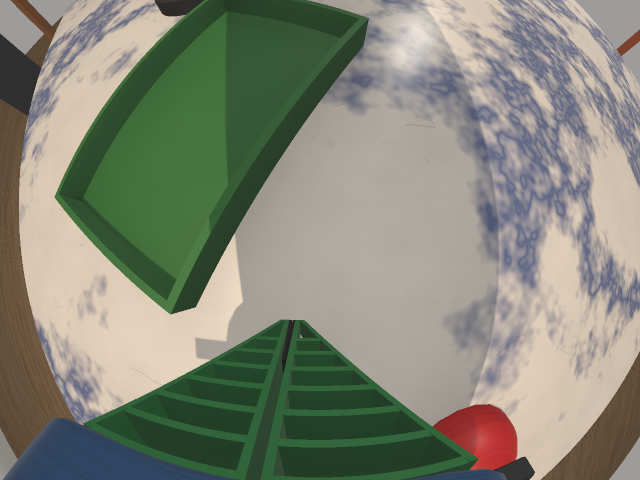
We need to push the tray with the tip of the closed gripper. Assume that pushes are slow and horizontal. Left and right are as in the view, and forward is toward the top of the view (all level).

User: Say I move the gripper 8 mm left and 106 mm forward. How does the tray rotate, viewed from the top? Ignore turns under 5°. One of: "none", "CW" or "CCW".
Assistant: CCW
